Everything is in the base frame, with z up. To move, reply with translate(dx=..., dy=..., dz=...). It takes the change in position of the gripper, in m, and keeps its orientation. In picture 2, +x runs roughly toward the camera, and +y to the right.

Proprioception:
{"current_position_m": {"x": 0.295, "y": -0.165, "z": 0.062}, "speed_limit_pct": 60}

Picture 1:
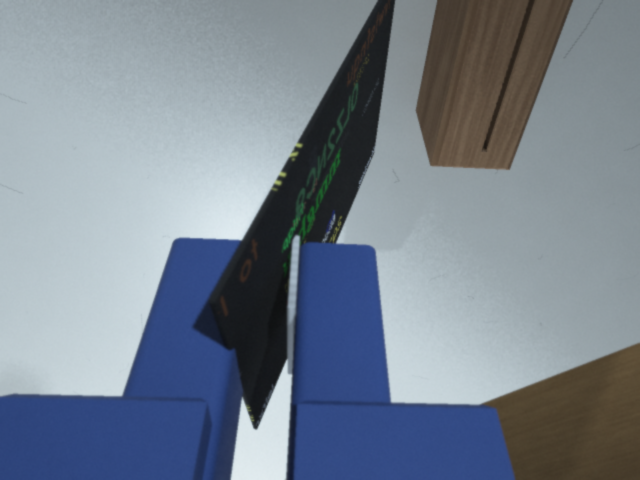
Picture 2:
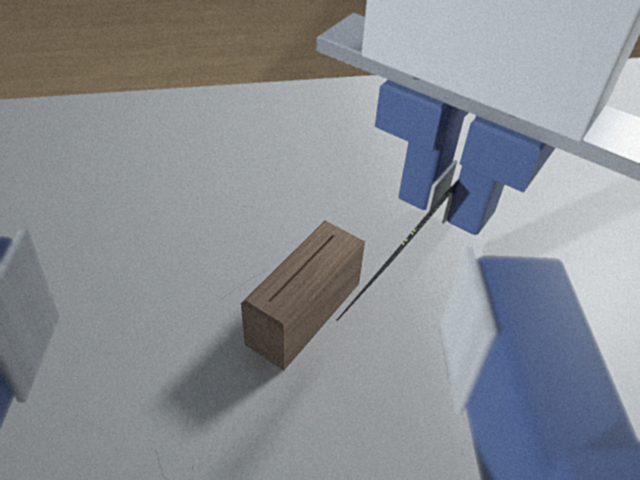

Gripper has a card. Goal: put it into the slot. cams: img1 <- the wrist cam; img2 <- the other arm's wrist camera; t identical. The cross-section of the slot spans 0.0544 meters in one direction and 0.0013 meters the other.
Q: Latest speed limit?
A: 60%

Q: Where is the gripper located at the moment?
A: {"x": 0.295, "y": -0.165, "z": 0.062}
